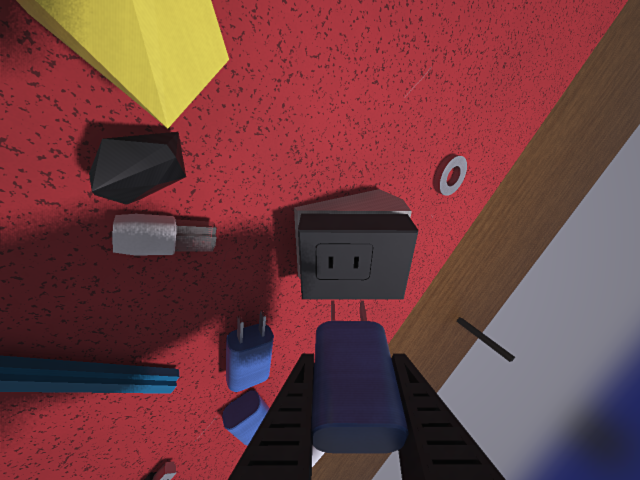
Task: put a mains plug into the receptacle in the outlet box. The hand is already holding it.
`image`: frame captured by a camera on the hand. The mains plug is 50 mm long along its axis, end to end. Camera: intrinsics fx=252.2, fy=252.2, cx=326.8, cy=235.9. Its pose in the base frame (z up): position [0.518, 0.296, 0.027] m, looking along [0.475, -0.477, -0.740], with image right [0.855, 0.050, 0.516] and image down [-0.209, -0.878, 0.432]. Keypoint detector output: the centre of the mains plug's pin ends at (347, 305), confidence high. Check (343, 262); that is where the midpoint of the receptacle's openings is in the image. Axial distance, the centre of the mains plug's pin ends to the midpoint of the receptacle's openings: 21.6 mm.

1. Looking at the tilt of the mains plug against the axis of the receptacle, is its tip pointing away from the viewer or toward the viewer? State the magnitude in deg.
1° toward
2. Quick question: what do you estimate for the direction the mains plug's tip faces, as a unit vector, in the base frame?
[0.52, 0.04, -0.86]
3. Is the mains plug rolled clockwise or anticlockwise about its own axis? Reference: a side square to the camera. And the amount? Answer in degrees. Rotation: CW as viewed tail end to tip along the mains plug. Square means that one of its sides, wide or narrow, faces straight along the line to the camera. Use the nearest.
7° clockwise
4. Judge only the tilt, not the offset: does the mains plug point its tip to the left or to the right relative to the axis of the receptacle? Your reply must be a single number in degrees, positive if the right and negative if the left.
1
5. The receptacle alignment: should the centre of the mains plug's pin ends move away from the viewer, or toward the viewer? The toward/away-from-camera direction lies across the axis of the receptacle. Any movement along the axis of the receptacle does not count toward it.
toward
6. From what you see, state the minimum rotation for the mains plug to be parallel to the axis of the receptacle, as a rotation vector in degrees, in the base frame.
[-1, 1, 0]
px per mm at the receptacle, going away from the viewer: 1.6
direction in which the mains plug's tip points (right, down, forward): [0.00, -0.51, 0.86]
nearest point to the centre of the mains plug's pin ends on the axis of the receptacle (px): (346, 292)
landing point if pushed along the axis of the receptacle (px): (343, 274)
